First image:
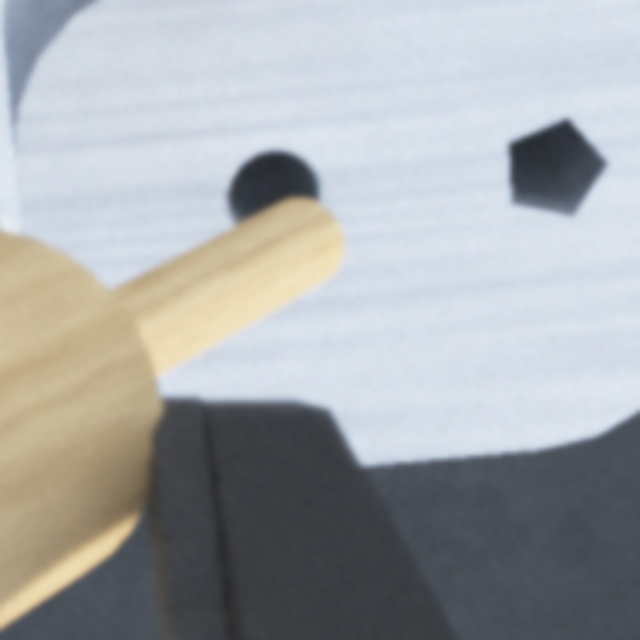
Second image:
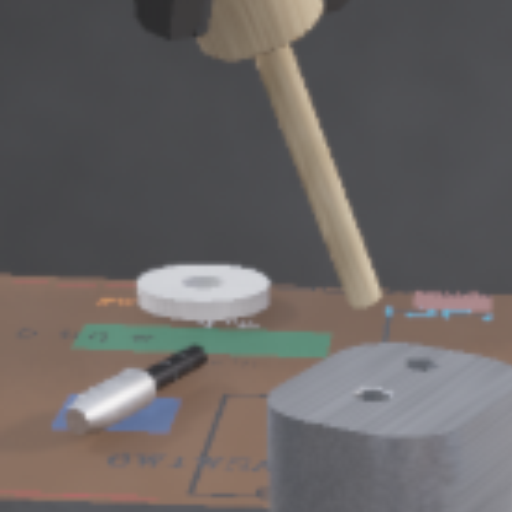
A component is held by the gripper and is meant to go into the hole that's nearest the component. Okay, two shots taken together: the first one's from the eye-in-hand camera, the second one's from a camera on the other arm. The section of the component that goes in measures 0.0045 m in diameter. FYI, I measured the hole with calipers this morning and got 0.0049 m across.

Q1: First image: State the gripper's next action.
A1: Swing the component's rear end 21° right and 14° to the far side, pivoting on its tip. Move the component 1 mm left and 2 mm to the far side. Then guide it straight in.
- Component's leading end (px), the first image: (302, 242)
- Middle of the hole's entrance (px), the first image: (274, 196)
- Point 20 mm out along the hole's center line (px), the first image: (310, 317)
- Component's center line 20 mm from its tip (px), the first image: (161, 318)
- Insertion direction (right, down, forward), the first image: [0.00, -0.32, 0.95]
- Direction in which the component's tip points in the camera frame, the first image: [0.41, -0.19, 0.89]
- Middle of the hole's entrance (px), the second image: (372, 394)
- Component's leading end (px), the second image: (364, 297)
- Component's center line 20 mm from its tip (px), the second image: (316, 169)
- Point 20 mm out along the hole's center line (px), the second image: (375, 251)
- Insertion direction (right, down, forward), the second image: [-0.04, 0.89, 0.46]
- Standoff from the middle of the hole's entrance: 13 mm
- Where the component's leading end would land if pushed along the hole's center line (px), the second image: (363, 392)
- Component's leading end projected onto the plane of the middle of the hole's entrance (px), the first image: (278, 165)

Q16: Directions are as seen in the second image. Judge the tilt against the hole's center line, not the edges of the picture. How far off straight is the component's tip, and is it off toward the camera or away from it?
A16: 17°, away from the camera

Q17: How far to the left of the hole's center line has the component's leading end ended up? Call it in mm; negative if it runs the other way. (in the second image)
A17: 1

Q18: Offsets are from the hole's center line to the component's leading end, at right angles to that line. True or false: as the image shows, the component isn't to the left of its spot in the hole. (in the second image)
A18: False
